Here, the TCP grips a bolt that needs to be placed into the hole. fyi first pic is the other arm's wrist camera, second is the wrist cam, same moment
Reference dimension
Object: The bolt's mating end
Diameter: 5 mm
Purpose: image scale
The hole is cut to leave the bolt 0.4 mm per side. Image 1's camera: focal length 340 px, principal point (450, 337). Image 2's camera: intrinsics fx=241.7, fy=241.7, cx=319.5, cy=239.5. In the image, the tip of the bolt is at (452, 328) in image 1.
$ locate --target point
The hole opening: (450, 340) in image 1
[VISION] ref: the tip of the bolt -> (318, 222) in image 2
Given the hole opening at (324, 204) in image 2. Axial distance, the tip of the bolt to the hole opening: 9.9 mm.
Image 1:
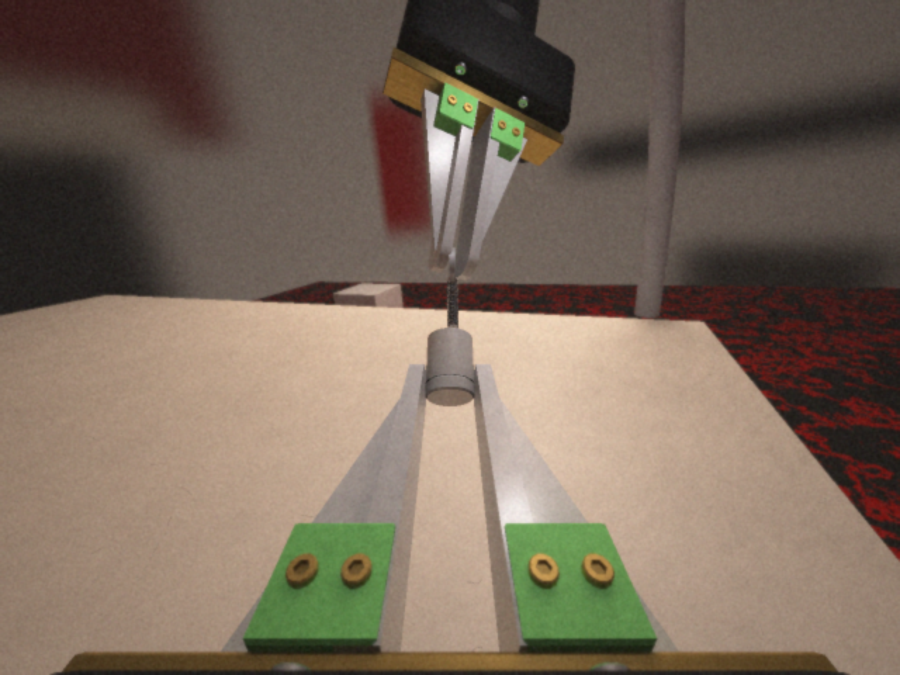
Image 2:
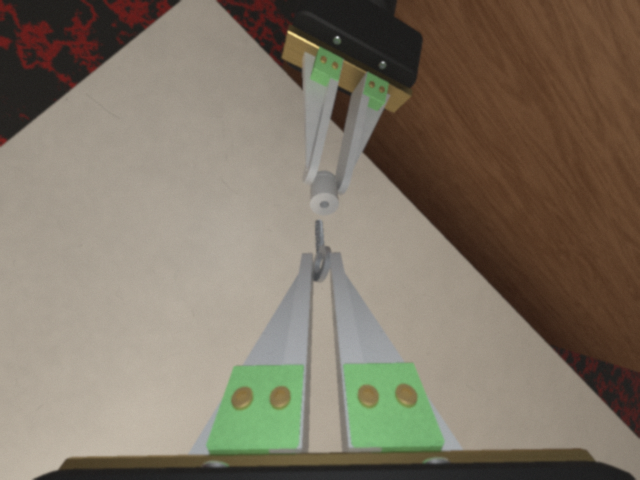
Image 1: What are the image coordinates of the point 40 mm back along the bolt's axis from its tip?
(452, 255)
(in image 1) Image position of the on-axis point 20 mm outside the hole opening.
(450, 299)
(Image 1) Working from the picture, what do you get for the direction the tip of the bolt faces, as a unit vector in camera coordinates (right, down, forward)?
[0.01, 0.88, -0.47]
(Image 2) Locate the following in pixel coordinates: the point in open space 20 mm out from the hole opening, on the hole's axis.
(325, 228)
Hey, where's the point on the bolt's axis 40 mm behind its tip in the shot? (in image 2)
(321, 276)
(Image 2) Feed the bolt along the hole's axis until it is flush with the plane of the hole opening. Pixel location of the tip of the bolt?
(318, 211)
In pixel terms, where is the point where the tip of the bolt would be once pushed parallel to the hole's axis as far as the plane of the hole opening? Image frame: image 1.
(452, 348)
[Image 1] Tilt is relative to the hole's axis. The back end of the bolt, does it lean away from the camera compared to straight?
No
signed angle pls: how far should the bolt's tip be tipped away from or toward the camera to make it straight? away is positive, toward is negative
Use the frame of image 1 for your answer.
-3.9°
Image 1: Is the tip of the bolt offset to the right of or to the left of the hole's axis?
right
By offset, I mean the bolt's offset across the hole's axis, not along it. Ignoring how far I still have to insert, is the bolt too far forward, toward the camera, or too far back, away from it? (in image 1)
It's too far back.
